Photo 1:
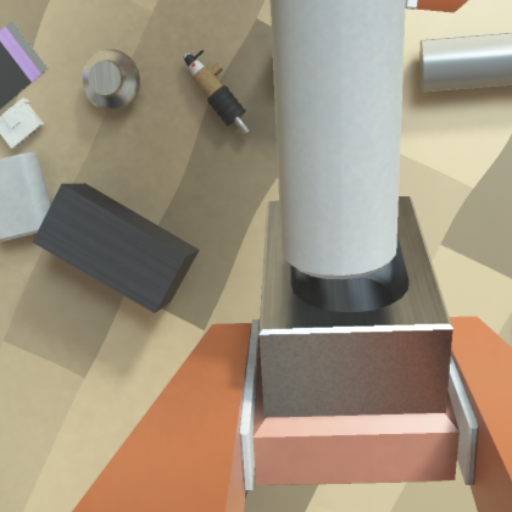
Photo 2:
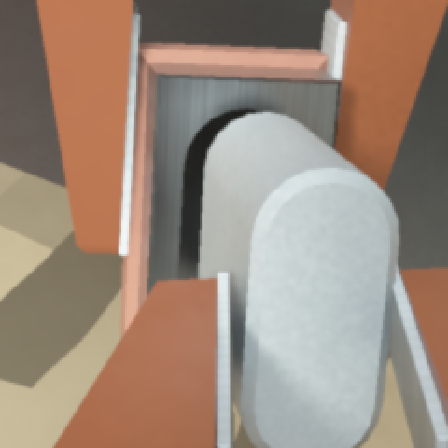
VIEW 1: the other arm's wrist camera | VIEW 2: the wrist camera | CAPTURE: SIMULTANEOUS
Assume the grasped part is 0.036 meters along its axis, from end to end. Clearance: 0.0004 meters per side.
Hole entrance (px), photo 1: [346, 253]
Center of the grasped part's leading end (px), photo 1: [335, 228]
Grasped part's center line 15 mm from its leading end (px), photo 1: [335, 116]
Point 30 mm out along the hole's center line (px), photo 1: [346, 20]
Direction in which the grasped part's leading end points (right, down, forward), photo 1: [0.04, 0.85, 0.53]
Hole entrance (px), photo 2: [240, 233]
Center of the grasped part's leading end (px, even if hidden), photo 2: [257, 234]
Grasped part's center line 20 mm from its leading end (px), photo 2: [289, 280]
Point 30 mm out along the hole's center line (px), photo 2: [286, 305]
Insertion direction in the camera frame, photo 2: [-0.12, -0.29, 0.95]
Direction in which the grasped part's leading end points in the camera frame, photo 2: [-0.12, -0.29, 0.95]
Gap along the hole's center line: 4 mm
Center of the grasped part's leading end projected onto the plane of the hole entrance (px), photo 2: [251, 226]
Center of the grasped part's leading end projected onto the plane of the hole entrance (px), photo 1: [336, 256]

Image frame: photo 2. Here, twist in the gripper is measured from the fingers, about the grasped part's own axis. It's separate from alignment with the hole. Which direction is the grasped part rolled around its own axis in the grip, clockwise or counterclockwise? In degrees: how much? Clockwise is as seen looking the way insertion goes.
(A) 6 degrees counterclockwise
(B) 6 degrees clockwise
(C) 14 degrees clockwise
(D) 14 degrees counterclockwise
B

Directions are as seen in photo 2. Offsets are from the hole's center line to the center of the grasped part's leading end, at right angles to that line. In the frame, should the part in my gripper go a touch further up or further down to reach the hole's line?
down

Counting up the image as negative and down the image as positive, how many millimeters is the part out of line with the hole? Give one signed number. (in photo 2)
-1 mm

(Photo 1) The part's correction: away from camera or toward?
Away from the camera.

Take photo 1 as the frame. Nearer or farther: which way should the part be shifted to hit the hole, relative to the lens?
Farther
